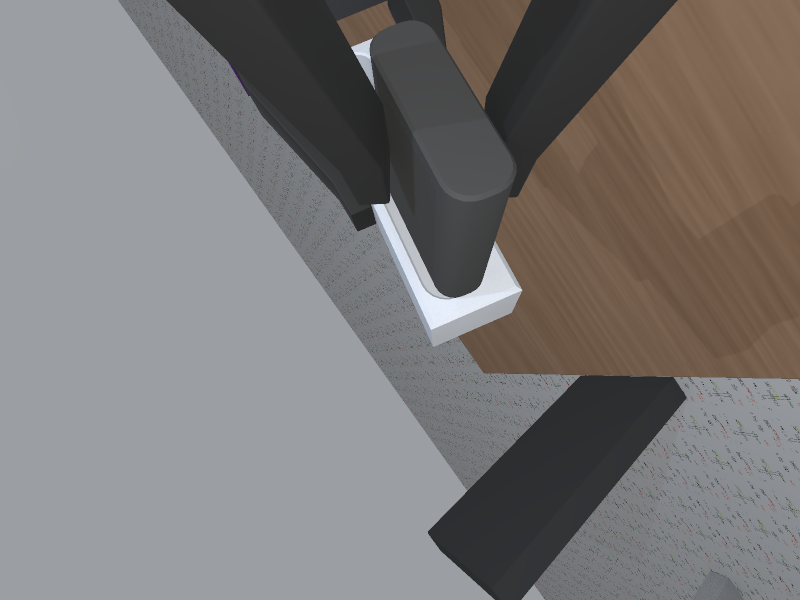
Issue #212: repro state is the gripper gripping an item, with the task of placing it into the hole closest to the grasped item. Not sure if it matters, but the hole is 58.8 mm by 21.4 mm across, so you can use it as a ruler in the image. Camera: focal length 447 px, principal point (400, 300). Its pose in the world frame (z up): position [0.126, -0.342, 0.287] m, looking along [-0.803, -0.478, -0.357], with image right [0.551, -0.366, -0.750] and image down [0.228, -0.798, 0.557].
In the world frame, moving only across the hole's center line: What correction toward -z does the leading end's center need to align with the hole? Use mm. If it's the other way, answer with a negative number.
0
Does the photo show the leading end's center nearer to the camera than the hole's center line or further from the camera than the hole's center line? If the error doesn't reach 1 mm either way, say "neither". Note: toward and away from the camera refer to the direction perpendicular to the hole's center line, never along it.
nearer
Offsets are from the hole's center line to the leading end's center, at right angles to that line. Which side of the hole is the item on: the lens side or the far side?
the lens side
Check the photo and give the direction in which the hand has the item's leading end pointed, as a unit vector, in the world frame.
[-0.65, -0.73, -0.20]
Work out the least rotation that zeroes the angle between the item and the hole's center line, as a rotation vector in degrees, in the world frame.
[2, -2, 1]
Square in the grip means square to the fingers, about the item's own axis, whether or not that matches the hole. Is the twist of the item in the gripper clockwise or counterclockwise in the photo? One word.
counterclockwise
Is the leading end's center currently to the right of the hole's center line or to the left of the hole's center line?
right
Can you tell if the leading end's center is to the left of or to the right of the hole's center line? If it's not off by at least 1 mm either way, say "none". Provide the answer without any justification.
right
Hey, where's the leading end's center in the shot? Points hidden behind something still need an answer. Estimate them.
(434, 230)
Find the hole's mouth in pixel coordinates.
(427, 225)
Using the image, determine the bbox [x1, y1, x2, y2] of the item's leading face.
[392, 172, 479, 295]
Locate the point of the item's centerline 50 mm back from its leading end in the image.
(437, 140)
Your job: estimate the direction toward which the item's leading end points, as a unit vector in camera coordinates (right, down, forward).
[0.06, 0.33, 0.94]
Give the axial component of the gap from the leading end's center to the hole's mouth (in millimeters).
1 mm
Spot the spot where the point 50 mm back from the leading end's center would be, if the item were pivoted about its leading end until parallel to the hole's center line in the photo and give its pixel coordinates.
(429, 143)
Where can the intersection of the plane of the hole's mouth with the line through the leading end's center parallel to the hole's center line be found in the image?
(434, 232)
